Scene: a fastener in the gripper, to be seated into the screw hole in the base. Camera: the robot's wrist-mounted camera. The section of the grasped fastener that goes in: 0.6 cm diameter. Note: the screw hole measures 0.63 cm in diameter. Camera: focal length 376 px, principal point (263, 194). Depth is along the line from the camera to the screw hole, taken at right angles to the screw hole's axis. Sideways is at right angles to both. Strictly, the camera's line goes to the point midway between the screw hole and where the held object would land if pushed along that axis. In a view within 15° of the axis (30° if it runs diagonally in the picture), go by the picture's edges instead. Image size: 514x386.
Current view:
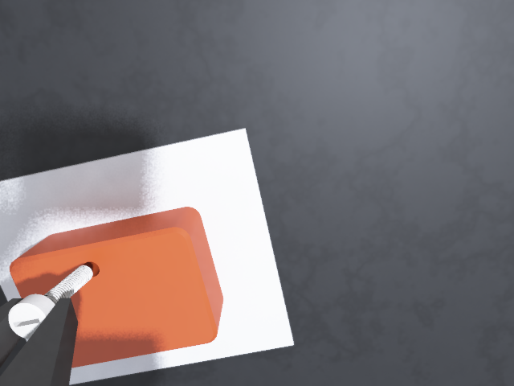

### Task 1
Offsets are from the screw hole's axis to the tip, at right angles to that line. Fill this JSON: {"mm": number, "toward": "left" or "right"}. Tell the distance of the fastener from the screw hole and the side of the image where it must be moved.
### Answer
{"mm": 0.7, "toward": "right"}
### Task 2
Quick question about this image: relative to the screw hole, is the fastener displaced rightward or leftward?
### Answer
It's displaced leftward.
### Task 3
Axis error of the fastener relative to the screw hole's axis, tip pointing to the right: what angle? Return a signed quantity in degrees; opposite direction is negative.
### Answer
4
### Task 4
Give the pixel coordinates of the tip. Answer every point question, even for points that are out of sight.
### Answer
(85, 272)
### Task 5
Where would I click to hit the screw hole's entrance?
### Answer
(90, 269)
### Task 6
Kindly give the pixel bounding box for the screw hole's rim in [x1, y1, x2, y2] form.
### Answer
[82, 261, 99, 276]
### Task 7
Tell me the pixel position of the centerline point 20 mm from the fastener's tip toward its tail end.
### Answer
(50, 301)
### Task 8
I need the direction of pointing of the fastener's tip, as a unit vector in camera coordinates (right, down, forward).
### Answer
[0.07, -0.24, 0.97]
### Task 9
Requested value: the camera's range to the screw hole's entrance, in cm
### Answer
15.5 cm
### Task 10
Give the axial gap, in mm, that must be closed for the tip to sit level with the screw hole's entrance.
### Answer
4.5 mm
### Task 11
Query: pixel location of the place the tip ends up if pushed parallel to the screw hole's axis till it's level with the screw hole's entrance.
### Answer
(90, 266)
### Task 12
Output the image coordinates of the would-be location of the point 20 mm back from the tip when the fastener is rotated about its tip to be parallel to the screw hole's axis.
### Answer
(55, 304)
